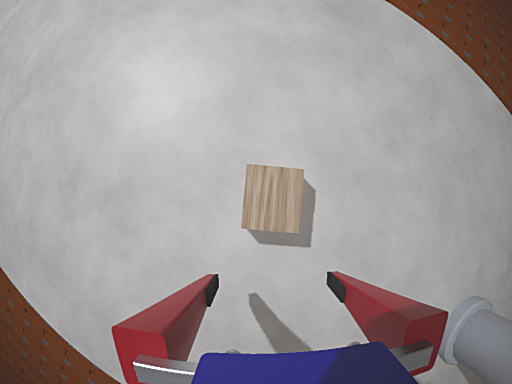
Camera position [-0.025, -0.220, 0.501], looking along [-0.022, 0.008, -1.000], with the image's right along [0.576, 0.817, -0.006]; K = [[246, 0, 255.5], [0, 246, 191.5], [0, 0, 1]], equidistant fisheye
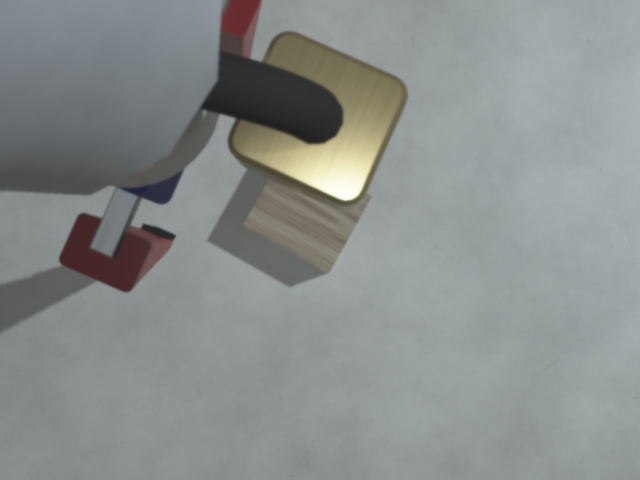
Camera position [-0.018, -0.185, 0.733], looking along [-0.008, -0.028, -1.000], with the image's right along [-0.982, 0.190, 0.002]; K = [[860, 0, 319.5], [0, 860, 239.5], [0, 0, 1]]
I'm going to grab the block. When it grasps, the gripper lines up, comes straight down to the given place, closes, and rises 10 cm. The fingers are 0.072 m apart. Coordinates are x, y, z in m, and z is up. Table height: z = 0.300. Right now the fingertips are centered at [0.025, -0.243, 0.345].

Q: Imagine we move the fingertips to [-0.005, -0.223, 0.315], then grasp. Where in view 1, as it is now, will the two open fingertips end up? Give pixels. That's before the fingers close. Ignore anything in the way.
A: [222, 222] and [316, 221]

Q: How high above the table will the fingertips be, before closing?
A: 0.015 m

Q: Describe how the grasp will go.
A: It's held firmly, and lifts cleanly.

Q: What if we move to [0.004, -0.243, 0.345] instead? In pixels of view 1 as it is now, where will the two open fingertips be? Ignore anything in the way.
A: [199, 254] and [309, 253]

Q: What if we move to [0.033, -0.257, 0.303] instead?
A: [218, 279] and [303, 278]
